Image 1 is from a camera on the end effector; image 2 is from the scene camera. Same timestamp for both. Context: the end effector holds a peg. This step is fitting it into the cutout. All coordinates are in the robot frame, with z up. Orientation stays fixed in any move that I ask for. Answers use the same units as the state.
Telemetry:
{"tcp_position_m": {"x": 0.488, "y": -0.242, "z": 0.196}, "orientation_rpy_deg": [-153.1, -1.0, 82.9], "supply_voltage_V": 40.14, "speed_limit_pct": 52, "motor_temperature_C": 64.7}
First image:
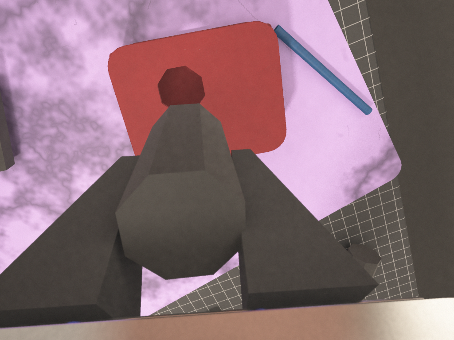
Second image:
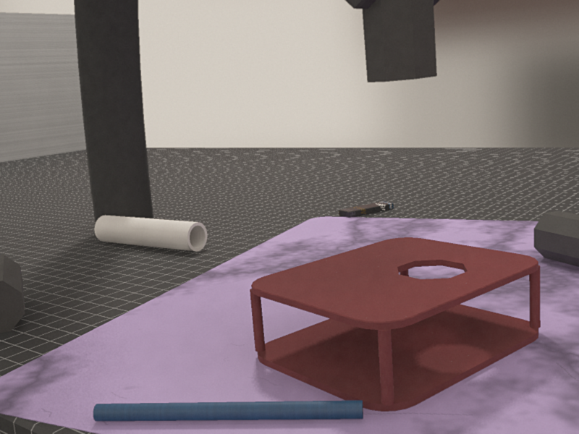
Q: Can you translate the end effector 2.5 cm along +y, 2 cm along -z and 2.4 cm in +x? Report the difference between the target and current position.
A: {"x": 0.024, "y": 0.025, "z": -0.020}
